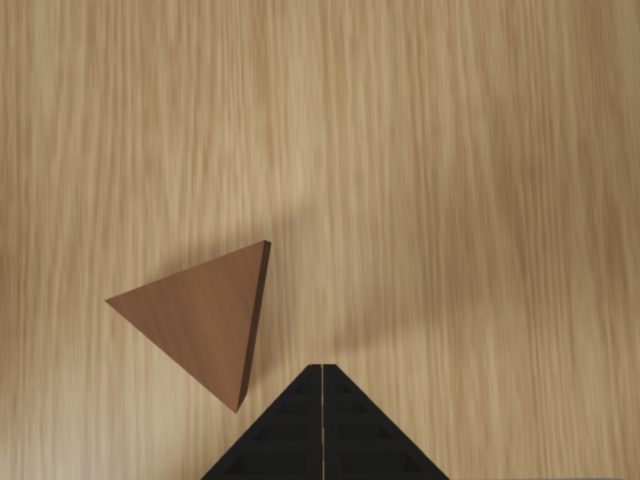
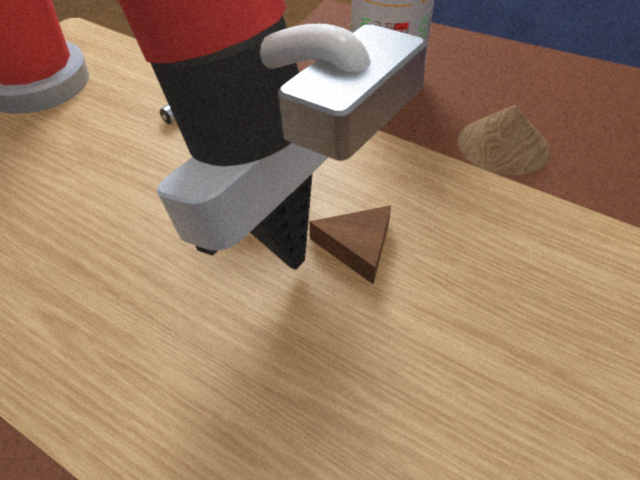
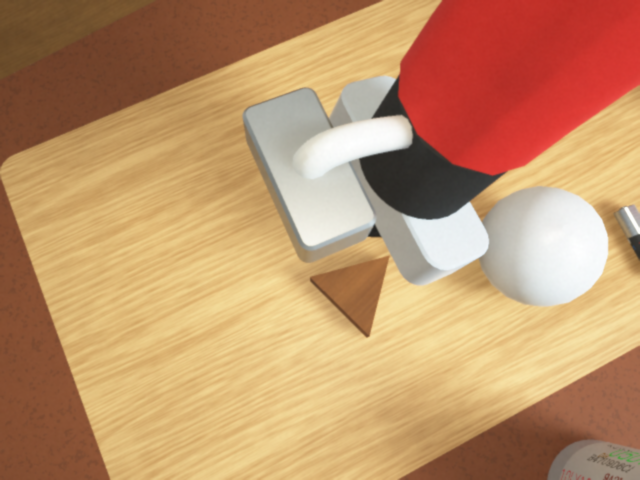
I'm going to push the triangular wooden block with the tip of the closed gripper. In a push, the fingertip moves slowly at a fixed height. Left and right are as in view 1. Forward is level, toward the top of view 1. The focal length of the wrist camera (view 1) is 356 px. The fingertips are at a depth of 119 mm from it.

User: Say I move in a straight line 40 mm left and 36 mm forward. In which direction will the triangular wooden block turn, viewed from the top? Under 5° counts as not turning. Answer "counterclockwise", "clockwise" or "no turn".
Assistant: counterclockwise
